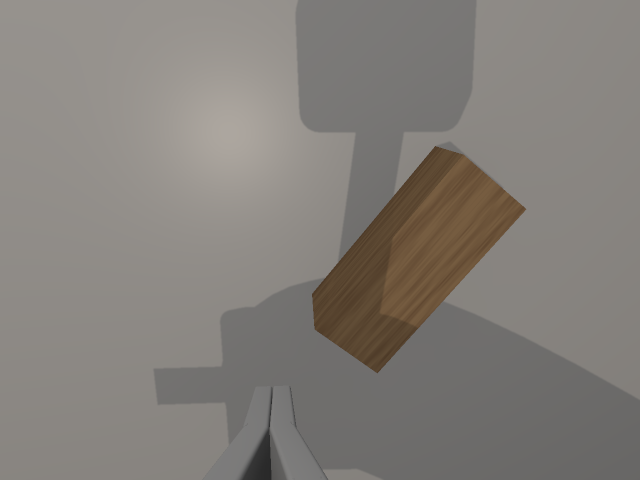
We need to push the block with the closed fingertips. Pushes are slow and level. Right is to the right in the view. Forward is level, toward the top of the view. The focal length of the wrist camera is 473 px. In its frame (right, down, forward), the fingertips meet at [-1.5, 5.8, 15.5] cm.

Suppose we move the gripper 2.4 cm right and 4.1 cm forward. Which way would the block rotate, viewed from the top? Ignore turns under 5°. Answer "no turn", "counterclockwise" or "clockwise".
clockwise

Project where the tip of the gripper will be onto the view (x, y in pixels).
[348, 300]

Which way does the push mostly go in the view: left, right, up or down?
up
